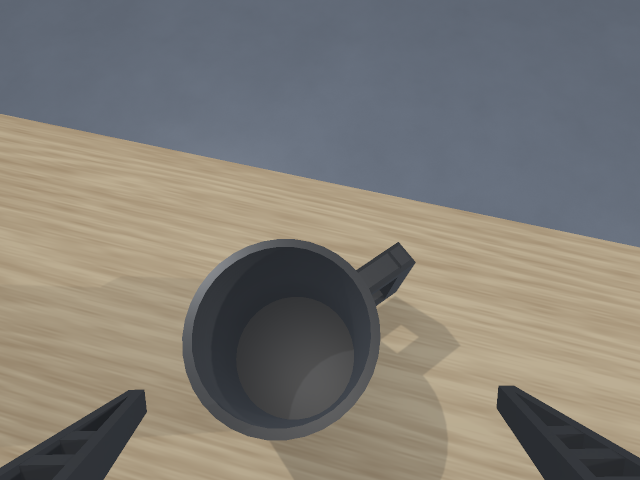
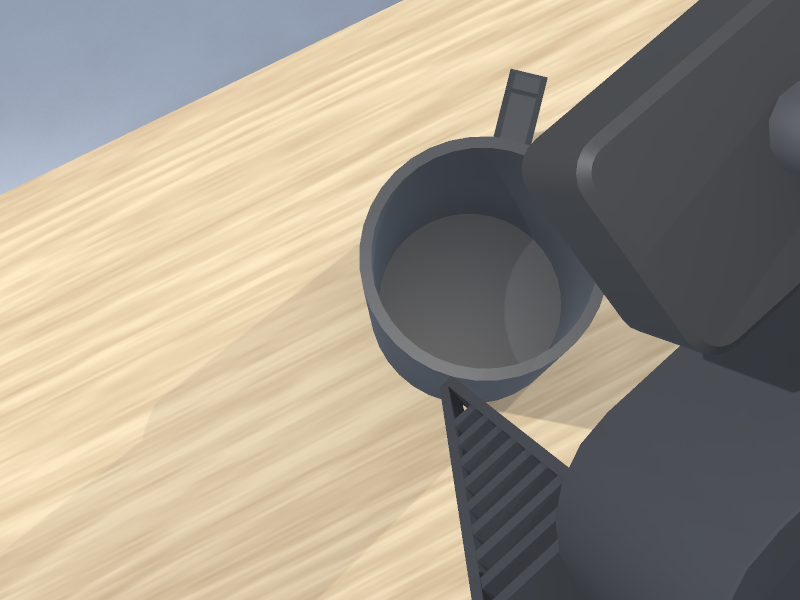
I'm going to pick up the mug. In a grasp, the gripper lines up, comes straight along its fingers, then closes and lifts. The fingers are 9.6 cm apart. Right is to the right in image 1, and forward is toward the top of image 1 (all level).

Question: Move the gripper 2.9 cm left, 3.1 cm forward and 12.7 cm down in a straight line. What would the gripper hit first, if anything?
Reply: The mug
